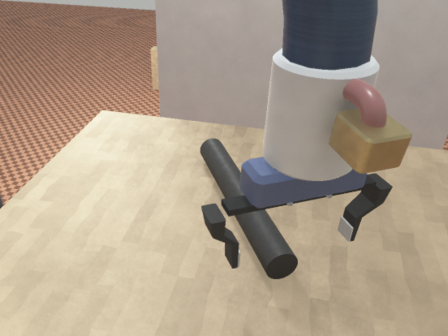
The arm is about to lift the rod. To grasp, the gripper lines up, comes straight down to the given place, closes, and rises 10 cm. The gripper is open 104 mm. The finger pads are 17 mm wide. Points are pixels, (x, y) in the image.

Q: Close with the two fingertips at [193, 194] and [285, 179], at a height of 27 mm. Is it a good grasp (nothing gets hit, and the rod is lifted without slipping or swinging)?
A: No
